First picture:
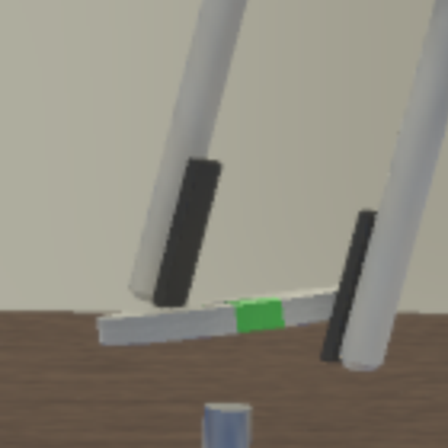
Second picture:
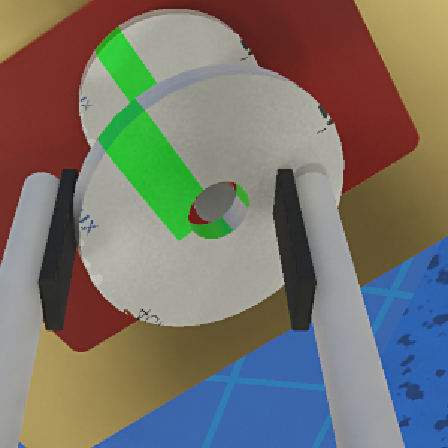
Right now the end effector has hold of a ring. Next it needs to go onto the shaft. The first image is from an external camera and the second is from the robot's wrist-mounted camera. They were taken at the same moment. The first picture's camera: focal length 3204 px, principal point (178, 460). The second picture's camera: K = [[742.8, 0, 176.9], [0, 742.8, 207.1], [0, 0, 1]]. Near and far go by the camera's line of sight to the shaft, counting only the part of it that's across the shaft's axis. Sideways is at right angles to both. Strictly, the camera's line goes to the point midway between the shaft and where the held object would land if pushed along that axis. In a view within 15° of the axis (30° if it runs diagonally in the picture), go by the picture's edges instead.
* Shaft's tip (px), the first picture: (228, 406)
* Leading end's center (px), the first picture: (230, 329)
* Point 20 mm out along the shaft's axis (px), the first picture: (233, 292)
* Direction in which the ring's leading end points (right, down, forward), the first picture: [0.12, 0.99, 0.08]
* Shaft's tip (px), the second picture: (216, 203)
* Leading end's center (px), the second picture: (207, 196)
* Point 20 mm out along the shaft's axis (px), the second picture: (244, 264)
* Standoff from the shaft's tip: 15.5 mm
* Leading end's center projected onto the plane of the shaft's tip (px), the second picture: (188, 153)
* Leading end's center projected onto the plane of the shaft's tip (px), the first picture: (226, 418)
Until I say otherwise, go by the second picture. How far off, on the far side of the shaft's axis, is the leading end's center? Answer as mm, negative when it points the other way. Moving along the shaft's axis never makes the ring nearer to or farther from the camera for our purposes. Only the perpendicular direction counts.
-11.9
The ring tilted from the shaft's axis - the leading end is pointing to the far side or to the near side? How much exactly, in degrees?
Near side, 5 deg
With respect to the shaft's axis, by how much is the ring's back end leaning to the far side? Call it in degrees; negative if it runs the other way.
5
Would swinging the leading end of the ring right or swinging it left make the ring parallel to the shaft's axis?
Right
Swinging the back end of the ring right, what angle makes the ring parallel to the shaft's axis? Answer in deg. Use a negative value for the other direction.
-10
